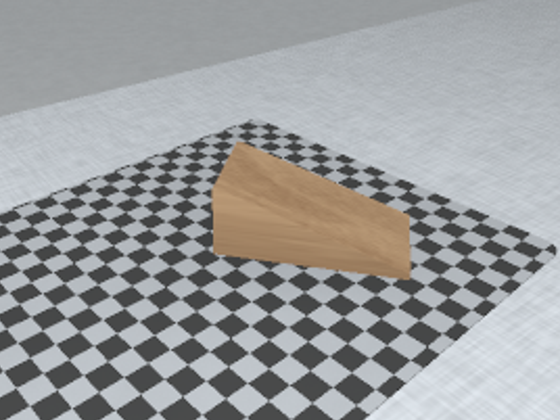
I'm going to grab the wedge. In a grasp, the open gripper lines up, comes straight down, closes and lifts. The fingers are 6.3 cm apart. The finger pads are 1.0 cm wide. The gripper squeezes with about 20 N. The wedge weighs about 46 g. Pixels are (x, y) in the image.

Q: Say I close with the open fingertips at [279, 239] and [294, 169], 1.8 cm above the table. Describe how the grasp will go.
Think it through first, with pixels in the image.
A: Way in: clear.
The fingers overlap it by 0.7 cm from their tips.
Width at the pads: 4.7 cm
Once gripped, the pads press on it head-on.
Weight: about 46 g
Center of mass: [290, 212], 0.2 cm horizontally from the middle of where it's gripped
The pads can hold that.
Answer: It's held firmly, and lifts cleanly.
